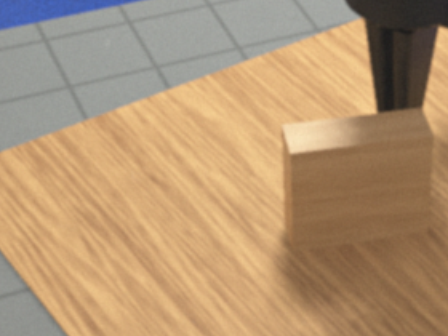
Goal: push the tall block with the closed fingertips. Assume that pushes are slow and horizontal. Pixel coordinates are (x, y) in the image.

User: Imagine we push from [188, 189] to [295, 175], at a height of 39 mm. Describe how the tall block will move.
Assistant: It slides along with almost no turn.
